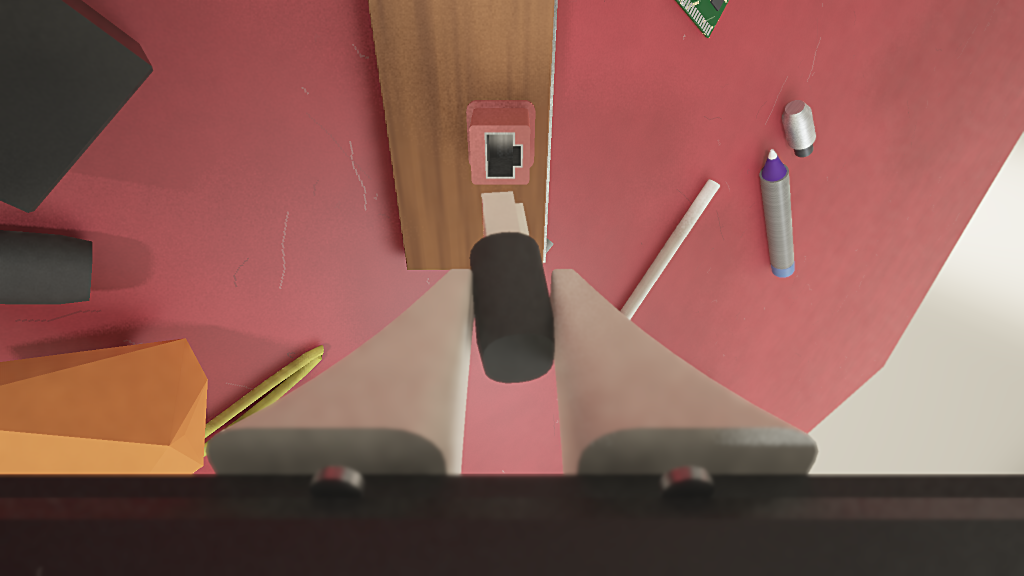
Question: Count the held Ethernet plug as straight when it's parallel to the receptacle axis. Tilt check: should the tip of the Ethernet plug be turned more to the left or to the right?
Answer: right
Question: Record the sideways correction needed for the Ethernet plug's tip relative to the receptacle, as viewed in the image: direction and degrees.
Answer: Right, 7°
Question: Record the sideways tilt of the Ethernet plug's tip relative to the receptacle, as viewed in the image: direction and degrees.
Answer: Left, 7°
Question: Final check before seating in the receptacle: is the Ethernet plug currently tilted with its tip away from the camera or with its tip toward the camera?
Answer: It is tilted with its tip 13° toward the camera.
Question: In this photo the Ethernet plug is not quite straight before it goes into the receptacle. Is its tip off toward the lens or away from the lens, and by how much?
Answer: Toward the lens, 13°
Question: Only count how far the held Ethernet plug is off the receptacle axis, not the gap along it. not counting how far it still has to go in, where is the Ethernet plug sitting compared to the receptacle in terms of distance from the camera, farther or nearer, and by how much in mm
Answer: nearer, 1.6 mm
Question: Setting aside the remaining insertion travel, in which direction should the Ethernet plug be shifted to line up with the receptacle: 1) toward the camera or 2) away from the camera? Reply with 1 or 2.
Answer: 2
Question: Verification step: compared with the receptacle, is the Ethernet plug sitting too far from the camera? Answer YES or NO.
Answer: NO
